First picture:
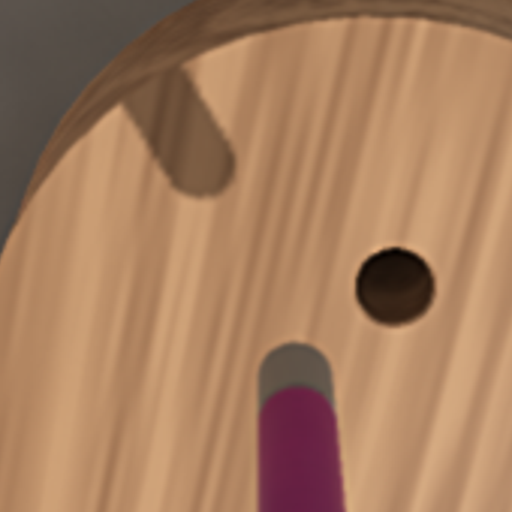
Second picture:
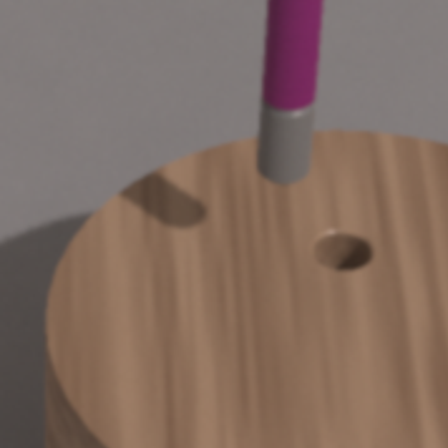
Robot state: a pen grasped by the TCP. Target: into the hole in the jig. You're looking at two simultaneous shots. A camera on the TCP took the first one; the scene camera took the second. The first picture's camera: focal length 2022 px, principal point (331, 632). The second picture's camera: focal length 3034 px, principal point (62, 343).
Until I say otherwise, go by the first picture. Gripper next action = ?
Move the pen 0.011 m right and 0.002 m toward the camera. Then push it straight in.
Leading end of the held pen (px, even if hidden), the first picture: (295, 374)
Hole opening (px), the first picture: (394, 286)
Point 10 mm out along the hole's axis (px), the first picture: (400, 318)
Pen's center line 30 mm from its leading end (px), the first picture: (301, 501)
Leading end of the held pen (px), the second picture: (282, 172)
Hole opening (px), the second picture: (342, 250)
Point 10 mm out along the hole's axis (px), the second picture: (347, 192)
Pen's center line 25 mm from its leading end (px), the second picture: (294, 16)
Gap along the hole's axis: 0.018 m
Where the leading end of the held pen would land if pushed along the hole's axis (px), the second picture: (275, 274)
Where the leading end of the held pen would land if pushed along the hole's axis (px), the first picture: (292, 315)
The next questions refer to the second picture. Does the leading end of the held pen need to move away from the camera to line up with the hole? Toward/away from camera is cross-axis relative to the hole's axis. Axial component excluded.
Yes
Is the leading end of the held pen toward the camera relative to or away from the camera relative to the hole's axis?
Toward
